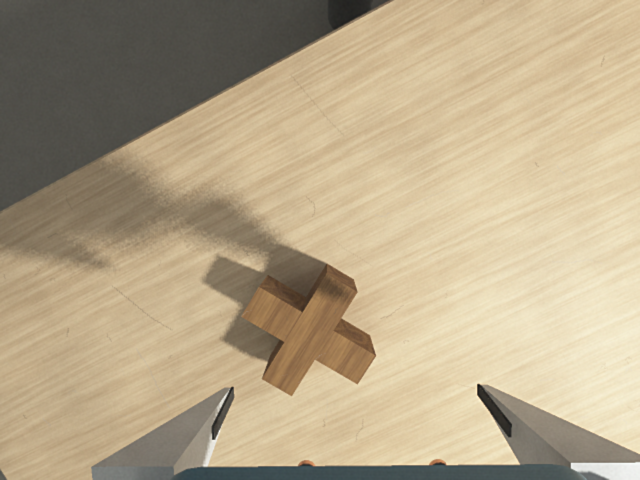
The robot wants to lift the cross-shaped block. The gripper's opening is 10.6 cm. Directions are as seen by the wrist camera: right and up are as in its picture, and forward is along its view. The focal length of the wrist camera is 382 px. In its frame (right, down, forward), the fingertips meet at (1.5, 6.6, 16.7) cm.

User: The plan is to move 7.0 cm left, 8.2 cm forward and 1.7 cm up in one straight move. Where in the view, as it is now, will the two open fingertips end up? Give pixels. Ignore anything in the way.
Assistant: (155, 315) and (317, 313)

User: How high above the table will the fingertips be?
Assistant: 1.3 cm

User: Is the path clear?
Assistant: No.
